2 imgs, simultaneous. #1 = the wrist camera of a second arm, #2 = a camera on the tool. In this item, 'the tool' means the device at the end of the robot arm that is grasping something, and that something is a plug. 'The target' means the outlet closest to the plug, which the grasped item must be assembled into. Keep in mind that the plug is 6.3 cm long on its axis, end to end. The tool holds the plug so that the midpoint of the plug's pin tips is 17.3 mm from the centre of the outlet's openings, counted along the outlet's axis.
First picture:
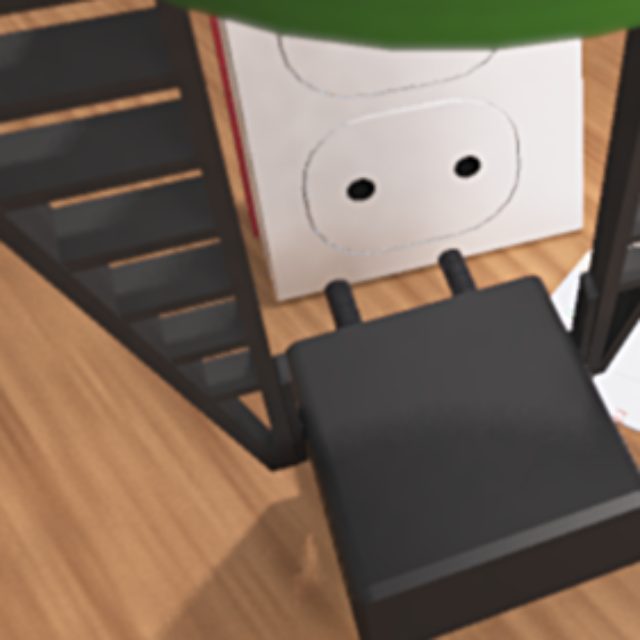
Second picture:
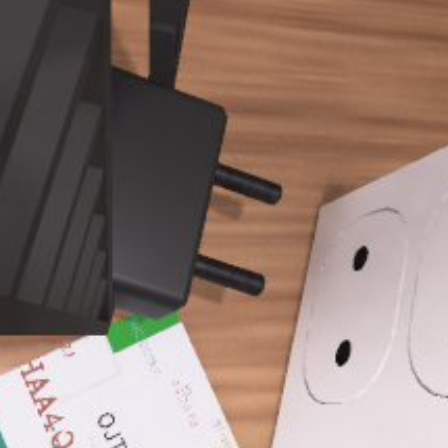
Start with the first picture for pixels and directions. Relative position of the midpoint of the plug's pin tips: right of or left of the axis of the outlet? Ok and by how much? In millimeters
Left, 8.9 mm
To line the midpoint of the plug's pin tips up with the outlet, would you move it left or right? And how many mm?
Right, 8.9 mm
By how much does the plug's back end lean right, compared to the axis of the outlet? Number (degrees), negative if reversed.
+1
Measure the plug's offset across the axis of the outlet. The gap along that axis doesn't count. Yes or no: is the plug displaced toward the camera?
No
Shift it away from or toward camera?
Toward
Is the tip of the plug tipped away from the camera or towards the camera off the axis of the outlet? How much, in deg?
Towards, 1°
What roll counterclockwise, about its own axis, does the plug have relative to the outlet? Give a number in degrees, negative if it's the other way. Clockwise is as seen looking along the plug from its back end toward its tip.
+1
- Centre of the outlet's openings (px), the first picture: (415, 178)
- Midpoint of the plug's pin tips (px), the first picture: (393, 271)
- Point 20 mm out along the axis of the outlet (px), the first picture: (444, 249)
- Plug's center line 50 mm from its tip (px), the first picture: (484, 504)
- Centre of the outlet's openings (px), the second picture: (352, 304)
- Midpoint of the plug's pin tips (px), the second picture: (269, 240)
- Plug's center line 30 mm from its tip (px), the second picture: (125, 191)
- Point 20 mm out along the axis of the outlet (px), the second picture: (259, 271)
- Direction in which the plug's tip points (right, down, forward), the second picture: [0.93, 0.31, 0.22]
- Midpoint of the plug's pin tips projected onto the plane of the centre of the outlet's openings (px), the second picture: (346, 268)
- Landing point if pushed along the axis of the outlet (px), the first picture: (371, 208)
